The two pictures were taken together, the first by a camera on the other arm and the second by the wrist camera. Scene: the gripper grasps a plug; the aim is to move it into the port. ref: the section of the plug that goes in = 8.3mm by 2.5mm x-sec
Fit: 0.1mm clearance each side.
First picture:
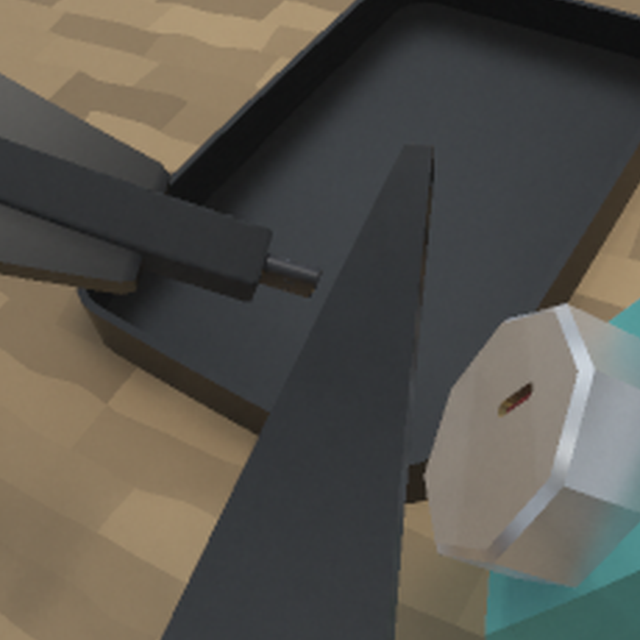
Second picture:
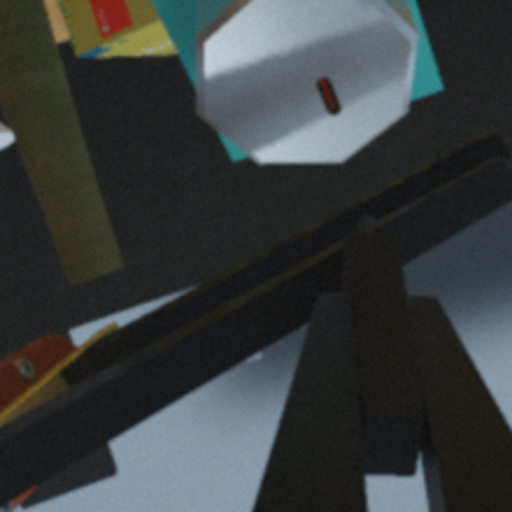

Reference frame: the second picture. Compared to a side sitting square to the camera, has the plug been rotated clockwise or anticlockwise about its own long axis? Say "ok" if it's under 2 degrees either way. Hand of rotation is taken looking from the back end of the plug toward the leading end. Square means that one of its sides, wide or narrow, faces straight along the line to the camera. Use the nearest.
clockwise
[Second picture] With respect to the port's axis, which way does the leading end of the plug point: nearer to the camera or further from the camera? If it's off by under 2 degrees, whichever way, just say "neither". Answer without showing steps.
further
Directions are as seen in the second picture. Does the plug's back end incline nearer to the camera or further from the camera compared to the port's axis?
nearer
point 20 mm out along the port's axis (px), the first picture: [391, 347]
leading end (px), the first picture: [315, 284]
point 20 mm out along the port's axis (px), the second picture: [342, 165]
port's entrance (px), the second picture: [329, 96]
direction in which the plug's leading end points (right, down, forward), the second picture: [0.00, -0.47, 0.88]
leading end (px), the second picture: [365, 238]
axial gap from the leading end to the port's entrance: 33.8 mm
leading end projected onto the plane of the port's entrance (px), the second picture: [340, 114]
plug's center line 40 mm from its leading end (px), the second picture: [385, 397]
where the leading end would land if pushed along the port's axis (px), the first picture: [533, 382]
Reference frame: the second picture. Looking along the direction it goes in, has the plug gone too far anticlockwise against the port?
No
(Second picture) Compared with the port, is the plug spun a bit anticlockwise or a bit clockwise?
clockwise
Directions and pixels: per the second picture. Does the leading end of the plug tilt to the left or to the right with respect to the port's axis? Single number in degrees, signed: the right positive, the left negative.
2
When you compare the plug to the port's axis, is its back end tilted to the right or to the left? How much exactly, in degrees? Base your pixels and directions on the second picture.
left, 2 degrees
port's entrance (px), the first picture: [515, 400]
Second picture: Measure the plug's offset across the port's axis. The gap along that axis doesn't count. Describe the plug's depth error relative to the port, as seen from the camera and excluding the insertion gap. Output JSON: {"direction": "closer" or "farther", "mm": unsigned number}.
{"direction": "farther", "mm": 4.2}
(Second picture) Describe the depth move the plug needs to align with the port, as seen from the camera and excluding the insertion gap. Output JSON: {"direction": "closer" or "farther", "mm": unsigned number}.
{"direction": "closer", "mm": 4.2}
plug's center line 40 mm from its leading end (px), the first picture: [15, 184]
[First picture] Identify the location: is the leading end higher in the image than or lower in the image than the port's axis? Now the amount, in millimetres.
higher, 3.2 mm
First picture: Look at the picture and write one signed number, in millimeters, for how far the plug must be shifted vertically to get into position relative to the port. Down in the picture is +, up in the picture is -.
+3.2 mm
